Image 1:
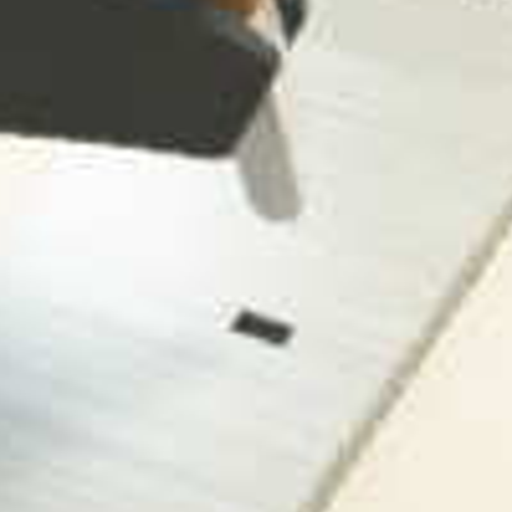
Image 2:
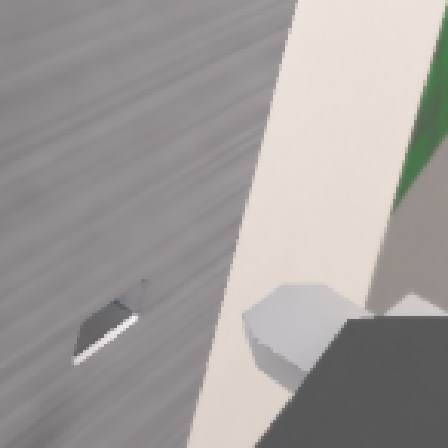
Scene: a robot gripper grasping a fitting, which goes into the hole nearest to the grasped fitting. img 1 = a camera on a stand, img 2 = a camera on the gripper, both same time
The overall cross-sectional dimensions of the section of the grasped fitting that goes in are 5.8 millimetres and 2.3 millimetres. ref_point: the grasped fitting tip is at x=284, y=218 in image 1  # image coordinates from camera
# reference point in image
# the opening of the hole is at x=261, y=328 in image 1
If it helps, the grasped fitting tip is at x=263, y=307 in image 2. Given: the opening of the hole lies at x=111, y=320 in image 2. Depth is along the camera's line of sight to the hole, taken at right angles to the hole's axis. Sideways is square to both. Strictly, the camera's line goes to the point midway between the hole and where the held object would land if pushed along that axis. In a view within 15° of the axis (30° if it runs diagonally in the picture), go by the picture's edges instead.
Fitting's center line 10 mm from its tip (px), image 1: x=260, y=134
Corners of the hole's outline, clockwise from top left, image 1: x=241, y=309, x=294, y=328, x=281, y=346, x=228, y=328
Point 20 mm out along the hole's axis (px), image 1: x=242, y=191
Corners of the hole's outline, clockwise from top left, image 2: x=83, y=325, x=146, y=280, x=138, y=316, x=74, y=363
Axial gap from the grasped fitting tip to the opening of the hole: 10 mm
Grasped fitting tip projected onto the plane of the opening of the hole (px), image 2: x=133, y=234
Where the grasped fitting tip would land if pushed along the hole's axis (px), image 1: x=292, y=287
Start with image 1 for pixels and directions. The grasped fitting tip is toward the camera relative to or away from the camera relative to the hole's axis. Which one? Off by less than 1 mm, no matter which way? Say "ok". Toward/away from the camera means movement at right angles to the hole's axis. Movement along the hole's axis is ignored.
Away
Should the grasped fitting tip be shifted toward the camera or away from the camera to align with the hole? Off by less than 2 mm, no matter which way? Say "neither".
Toward
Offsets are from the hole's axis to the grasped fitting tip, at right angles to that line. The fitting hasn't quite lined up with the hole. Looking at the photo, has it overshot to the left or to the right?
It has overshot to the right.
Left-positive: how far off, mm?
-4 mm
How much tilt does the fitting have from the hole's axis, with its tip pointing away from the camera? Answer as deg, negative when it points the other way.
-15.6
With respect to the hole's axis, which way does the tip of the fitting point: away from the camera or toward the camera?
Toward
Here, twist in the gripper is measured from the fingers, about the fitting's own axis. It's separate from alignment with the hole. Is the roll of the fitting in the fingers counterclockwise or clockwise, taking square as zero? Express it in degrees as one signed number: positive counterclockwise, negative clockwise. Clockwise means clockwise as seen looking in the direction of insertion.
0.2
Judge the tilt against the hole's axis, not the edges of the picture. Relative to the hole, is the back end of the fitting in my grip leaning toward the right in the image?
No
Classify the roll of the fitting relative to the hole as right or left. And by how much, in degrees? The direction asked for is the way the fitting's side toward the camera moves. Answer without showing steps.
Right, 13.7°
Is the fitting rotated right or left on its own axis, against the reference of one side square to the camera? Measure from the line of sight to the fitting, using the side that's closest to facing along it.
Left
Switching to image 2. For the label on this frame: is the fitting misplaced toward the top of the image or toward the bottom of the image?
Top
